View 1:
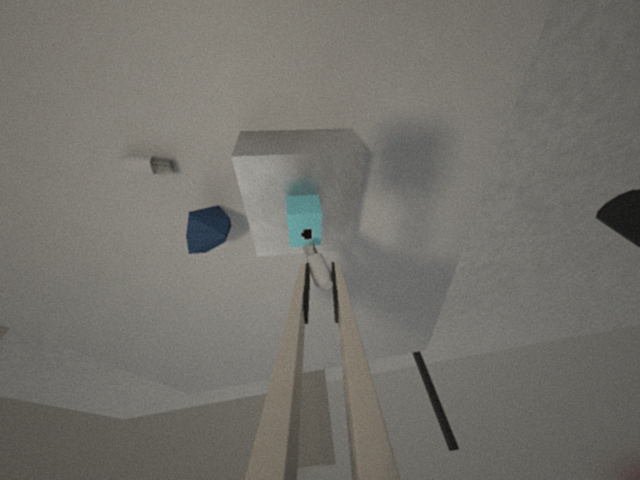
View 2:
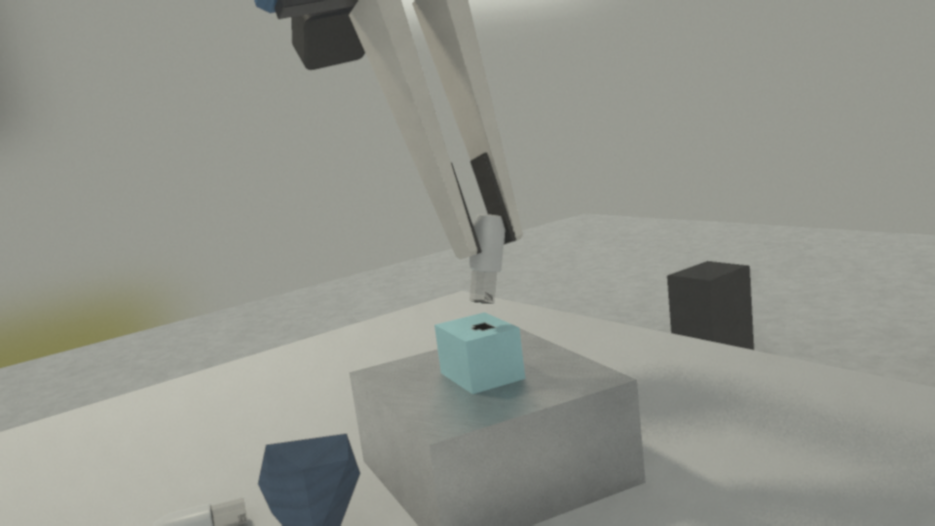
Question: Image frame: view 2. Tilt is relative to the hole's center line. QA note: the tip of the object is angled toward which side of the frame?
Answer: Left
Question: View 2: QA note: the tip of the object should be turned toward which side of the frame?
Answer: Right
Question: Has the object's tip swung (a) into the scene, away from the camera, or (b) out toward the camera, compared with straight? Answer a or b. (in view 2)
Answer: b
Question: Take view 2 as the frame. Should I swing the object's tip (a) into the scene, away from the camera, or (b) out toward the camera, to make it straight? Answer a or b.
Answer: a
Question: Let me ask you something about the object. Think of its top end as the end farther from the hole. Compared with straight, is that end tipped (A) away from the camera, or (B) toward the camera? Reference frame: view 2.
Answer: A
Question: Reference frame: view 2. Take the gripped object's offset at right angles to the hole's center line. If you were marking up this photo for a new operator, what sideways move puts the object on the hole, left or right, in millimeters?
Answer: Left, 0.7 mm
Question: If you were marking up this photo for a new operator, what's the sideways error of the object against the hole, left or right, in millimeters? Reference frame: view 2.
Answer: Right, 0.7 mm
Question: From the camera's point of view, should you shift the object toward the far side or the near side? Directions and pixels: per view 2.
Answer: The far side
